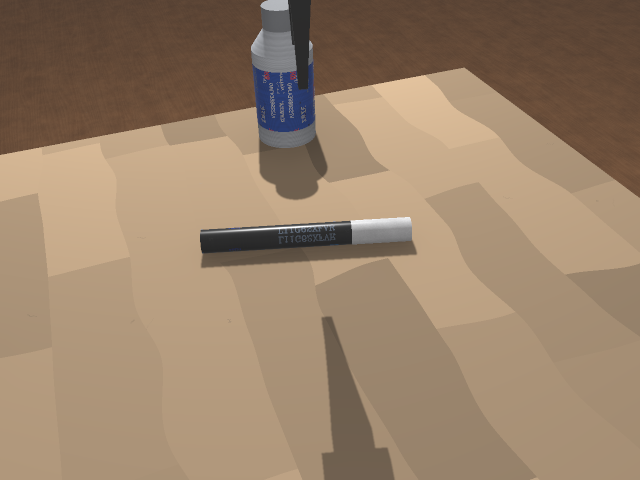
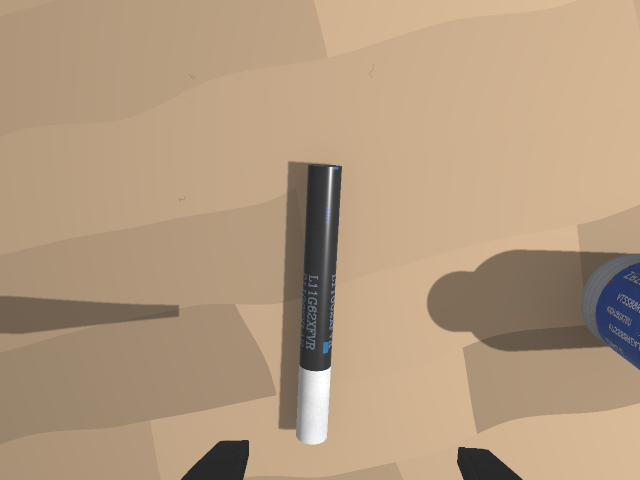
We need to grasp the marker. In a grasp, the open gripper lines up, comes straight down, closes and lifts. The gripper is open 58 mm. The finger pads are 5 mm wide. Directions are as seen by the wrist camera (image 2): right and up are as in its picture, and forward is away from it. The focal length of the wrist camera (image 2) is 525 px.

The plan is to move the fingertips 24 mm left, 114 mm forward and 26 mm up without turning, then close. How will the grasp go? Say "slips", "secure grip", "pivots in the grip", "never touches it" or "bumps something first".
secure grip

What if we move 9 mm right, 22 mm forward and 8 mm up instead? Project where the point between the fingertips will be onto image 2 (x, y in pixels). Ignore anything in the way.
(376, 397)

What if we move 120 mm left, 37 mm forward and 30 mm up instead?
(4, 323)

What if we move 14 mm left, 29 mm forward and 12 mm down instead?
(304, 451)

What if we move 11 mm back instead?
(355, 468)

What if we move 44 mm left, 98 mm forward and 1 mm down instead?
(245, 367)

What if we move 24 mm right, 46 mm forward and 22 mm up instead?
(410, 341)

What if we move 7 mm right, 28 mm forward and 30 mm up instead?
(369, 325)
